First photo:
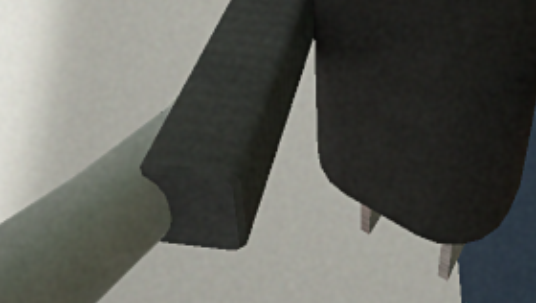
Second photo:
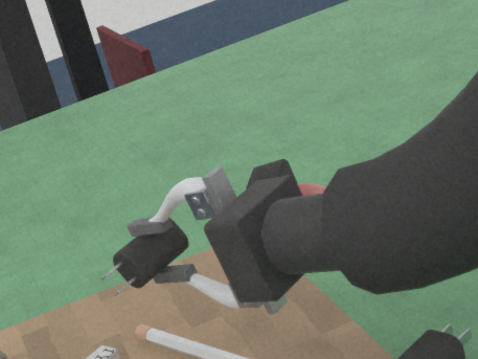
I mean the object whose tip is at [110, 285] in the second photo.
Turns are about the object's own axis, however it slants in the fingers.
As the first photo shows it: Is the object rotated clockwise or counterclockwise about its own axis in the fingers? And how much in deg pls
24° clockwise
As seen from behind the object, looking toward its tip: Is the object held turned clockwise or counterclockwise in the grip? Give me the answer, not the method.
clockwise
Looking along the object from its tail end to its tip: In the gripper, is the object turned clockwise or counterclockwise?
clockwise
